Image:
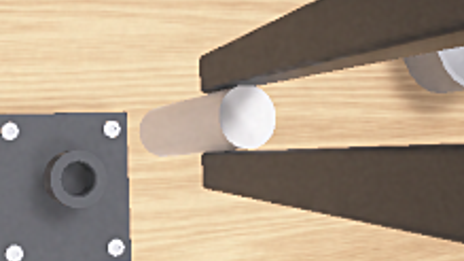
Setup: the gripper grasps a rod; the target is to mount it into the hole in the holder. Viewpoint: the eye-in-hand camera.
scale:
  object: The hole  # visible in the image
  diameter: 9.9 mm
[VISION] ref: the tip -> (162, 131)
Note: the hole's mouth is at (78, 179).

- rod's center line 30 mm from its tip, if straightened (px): (227, 123)
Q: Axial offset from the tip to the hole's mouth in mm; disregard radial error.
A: Unclear when looking along the axis: roughly 79 to 103 mm. A side view would help.
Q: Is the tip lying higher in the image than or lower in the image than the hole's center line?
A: higher
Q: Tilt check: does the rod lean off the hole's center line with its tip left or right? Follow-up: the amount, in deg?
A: left, 2 degrees
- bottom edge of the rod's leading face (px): (163, 156)
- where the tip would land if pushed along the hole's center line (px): (68, 144)
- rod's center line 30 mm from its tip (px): (232, 119)
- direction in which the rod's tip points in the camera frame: [-0.34, 0.04, 0.94]
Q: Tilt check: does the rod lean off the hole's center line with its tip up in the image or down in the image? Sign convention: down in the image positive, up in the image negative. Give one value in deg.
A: 1
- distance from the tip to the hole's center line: 11.0 mm
